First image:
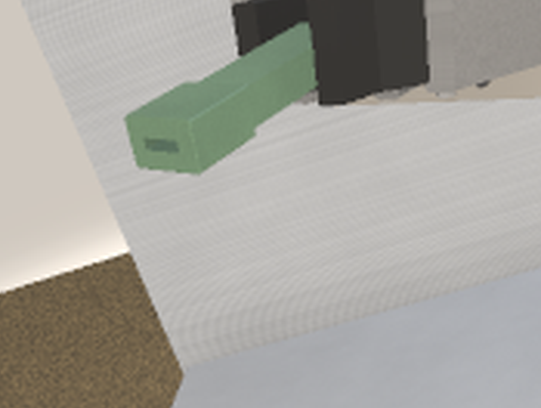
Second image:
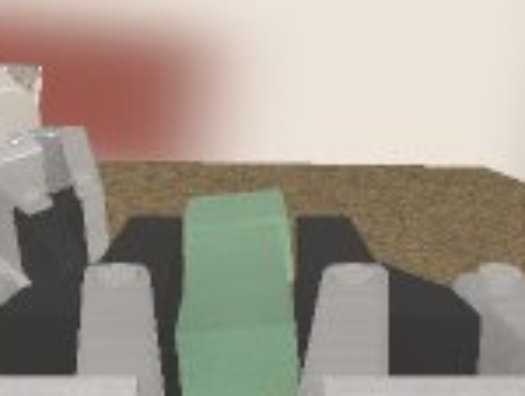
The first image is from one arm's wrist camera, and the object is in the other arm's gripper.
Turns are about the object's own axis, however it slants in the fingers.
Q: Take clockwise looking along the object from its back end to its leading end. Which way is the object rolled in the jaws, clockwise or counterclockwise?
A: counterclockwise

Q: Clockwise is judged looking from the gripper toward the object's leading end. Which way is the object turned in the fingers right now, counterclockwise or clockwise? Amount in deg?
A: counterclockwise, 5 degrees

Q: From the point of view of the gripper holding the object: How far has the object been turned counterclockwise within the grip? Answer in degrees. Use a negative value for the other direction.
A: +5

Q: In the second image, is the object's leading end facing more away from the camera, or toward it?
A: away
